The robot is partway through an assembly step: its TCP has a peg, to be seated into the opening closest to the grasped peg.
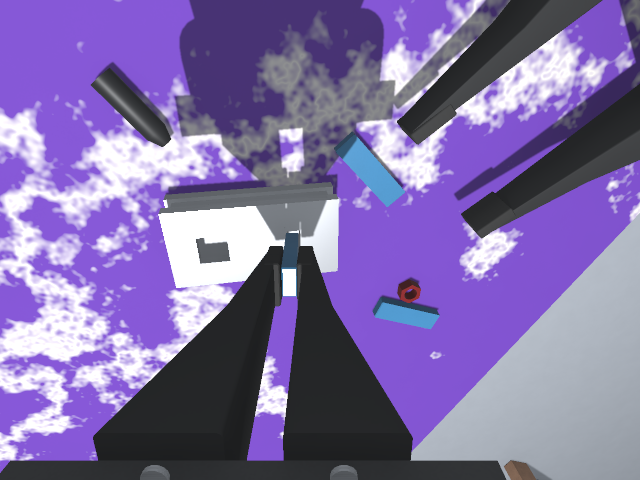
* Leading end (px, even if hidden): [292, 244]
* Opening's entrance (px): [294, 242]
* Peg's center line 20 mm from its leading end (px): [291, 259]
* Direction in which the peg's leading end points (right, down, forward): [-0.04, -0.33, 0.94]
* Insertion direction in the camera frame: [-0.16, -0.51, 0.84]
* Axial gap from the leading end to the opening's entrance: 3.4 mm
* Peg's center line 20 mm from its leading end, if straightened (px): [297, 267]
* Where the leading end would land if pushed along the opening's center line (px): [291, 241]

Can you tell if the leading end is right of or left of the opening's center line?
Left

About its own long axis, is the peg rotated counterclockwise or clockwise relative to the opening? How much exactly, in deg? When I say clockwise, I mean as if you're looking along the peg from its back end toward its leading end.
2° clockwise

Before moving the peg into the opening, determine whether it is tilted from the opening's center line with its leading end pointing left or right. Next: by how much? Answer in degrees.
5° right

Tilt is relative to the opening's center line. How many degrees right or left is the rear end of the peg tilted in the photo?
5° left.

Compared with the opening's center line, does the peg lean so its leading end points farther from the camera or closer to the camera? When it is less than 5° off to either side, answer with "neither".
Farther

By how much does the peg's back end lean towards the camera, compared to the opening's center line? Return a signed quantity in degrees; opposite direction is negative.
13
